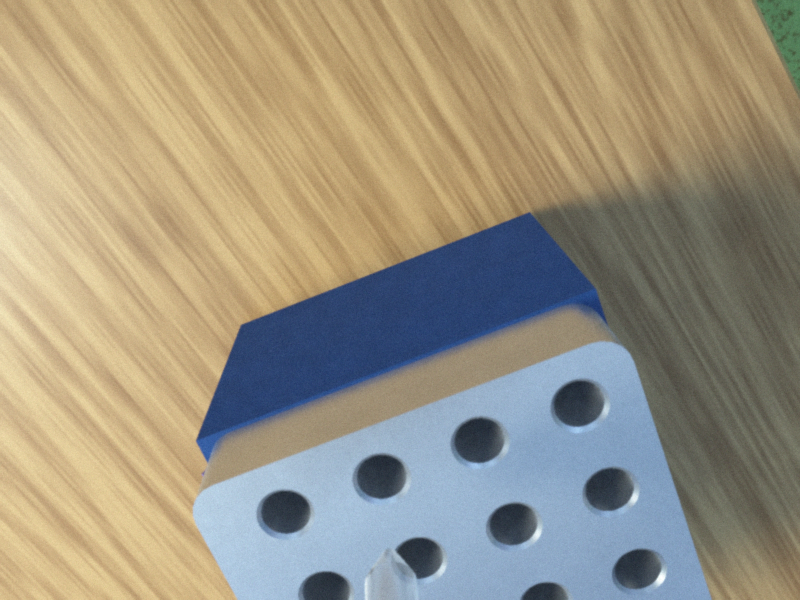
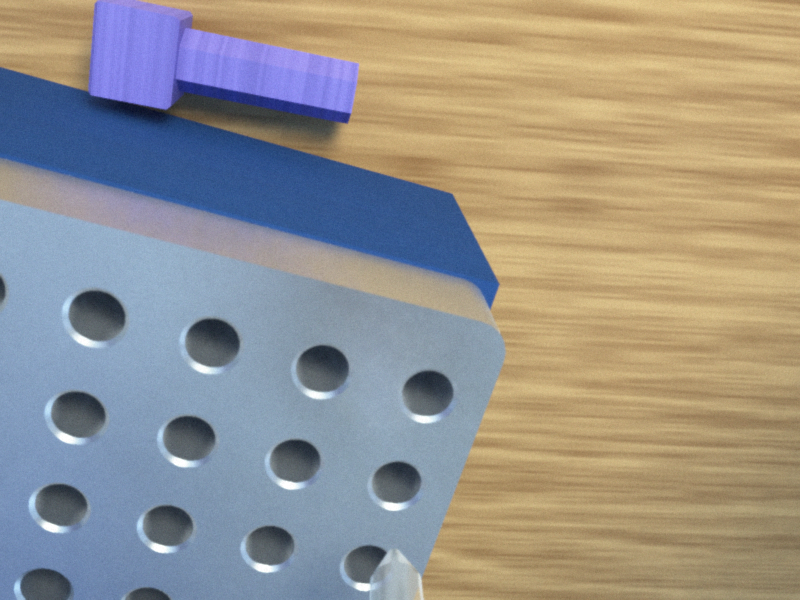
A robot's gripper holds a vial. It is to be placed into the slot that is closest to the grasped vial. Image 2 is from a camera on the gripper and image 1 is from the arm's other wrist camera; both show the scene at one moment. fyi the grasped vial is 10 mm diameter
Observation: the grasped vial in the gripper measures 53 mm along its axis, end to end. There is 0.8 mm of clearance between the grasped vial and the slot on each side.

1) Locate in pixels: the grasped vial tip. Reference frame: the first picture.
(389, 553)
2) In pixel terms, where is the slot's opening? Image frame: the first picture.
(381, 479)
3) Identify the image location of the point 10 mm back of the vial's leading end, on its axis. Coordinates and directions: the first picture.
(391, 586)
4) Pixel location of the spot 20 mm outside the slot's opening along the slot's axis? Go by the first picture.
(384, 529)
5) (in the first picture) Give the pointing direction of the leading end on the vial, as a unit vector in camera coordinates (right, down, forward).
[-0.05, -0.35, 0.93]
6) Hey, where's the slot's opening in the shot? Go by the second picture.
(396, 485)
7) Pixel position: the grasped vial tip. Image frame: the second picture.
(393, 553)
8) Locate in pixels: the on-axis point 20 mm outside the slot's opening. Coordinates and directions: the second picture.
(403, 540)
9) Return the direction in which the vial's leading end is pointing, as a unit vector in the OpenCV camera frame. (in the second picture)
[-0.05, -0.35, 0.93]
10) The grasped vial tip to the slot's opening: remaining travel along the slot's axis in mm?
25.1 mm
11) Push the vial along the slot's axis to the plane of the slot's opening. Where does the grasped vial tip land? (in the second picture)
(386, 483)
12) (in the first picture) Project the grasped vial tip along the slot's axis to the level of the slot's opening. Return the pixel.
(386, 488)
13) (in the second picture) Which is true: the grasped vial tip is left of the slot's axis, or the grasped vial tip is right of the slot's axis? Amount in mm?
2.3 mm left
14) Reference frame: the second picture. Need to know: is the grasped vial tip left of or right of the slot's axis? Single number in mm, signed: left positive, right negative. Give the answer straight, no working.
+2.3
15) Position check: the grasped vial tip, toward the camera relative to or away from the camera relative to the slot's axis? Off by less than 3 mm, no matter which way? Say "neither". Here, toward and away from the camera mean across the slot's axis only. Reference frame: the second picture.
neither
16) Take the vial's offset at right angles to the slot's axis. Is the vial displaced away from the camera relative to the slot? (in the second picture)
No
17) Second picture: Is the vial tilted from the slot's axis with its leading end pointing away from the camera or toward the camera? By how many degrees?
1.4 degrees away
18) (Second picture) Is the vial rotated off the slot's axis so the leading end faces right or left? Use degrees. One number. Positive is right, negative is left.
+1.6
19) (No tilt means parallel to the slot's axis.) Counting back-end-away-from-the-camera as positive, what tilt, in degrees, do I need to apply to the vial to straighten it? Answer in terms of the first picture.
-2.1 degrees
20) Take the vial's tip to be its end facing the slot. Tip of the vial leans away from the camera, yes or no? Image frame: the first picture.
No
